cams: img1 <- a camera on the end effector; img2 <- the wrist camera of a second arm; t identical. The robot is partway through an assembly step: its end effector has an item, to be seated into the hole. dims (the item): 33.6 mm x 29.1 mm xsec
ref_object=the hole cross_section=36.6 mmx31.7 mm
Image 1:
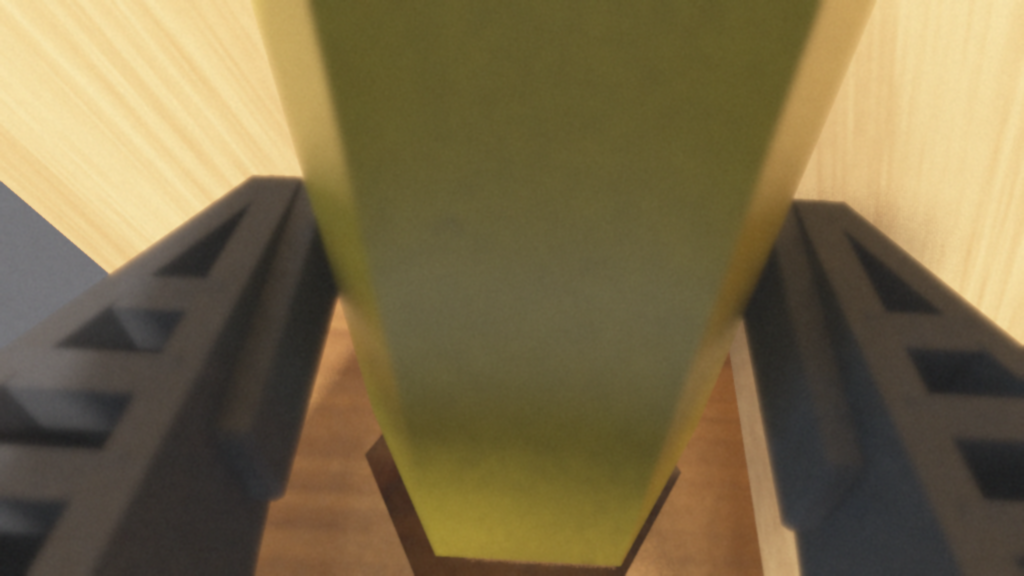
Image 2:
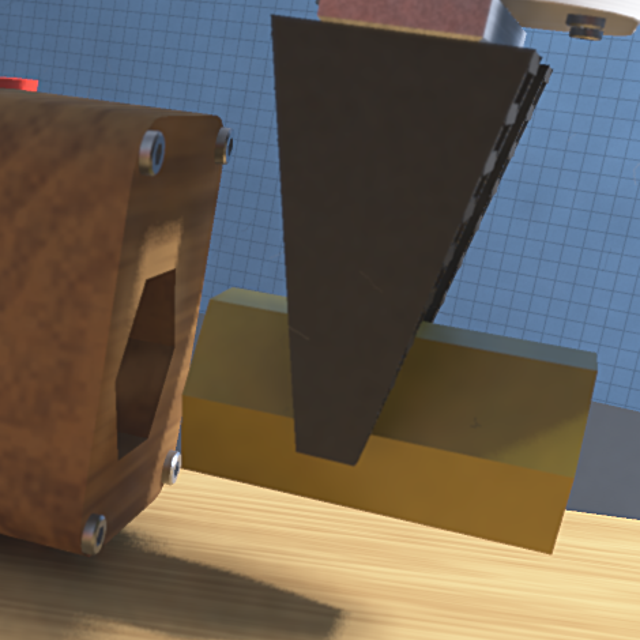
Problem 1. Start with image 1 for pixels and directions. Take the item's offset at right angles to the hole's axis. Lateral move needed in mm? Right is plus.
-1.0 mm
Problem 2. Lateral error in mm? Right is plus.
1.0 mm
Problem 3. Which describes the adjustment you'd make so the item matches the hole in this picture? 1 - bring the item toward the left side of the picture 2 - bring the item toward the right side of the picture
1
